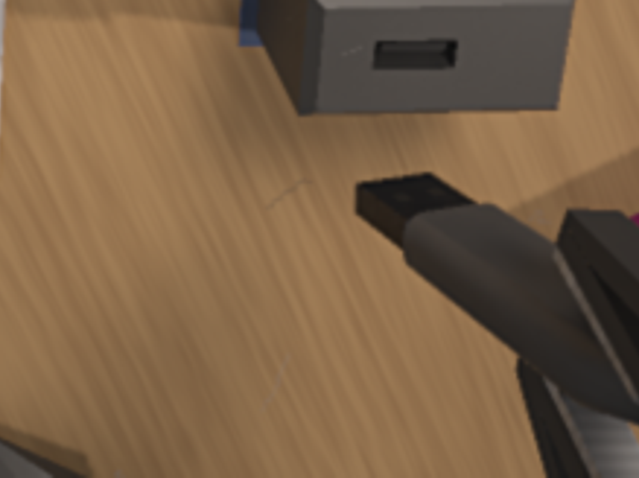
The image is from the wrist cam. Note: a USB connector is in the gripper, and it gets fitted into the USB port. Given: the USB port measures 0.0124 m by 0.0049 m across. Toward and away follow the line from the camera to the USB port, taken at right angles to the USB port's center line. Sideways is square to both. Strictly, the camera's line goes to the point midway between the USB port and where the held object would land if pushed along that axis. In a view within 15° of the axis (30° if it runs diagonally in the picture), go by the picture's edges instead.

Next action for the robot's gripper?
Tilt the USB connector's rear end 18° to the left, pivoting on its tip. Move the USB connector 13.2 mm to the right and 6.2 mm nearer to the camera. Then slide it straight in.
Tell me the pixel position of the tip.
(392, 192)
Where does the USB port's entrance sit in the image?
(415, 55)
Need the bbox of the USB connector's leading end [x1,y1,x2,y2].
[353, 170, 430, 214]
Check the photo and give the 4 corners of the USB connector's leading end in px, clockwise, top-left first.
(354, 181), (430, 170), (429, 202), (353, 214)
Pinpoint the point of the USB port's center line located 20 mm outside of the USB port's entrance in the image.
(477, 138)
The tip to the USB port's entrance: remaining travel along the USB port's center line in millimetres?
14.0 mm
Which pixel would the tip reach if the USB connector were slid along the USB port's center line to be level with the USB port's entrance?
(356, 130)
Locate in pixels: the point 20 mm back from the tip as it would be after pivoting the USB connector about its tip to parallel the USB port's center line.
(456, 303)
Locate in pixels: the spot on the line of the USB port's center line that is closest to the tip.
(457, 110)
